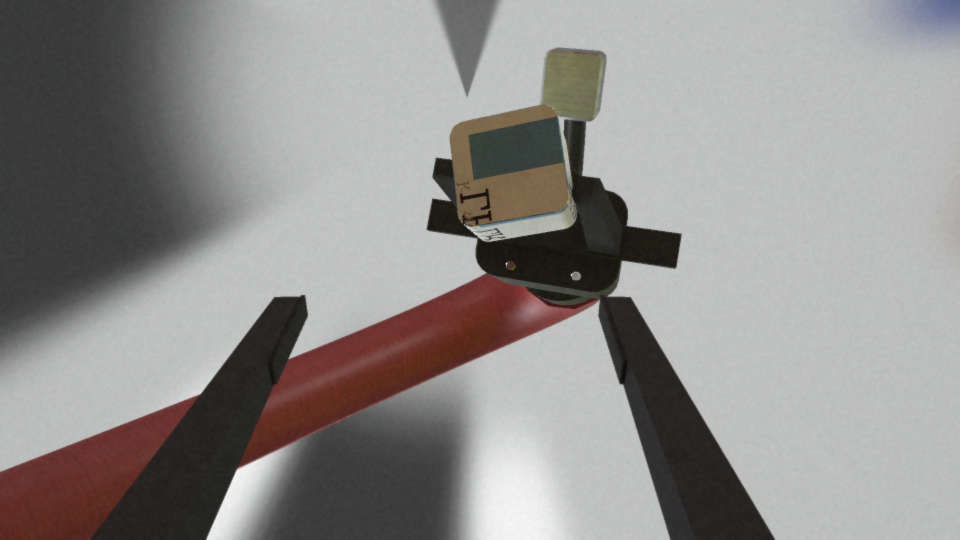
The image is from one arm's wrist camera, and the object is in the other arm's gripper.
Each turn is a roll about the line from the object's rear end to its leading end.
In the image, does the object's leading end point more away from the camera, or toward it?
toward

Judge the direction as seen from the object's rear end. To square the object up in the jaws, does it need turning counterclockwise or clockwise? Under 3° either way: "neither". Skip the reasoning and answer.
counterclockwise
